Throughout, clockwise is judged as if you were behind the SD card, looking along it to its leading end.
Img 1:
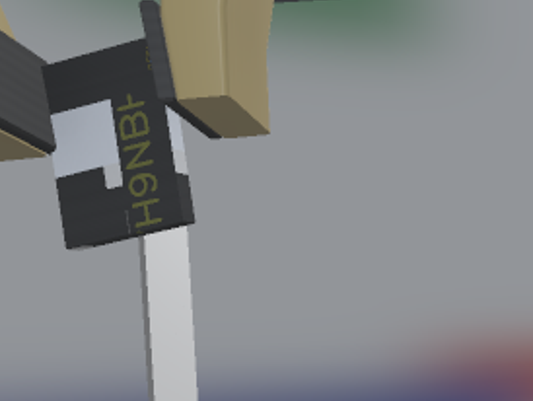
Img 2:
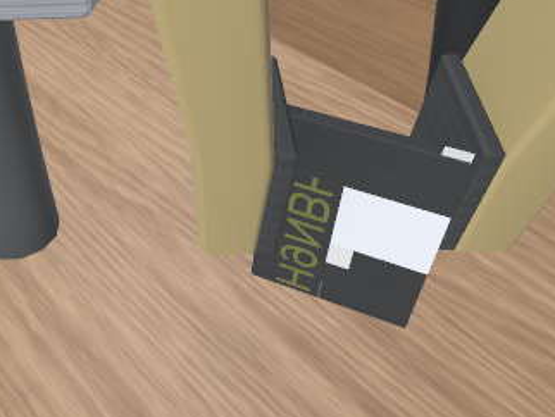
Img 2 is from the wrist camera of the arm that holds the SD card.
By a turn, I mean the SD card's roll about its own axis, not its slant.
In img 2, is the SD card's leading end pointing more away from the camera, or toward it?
away

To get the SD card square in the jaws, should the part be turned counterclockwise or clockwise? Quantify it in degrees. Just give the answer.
29 deg counterclockwise

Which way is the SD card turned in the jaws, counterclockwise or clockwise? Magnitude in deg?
29 deg clockwise
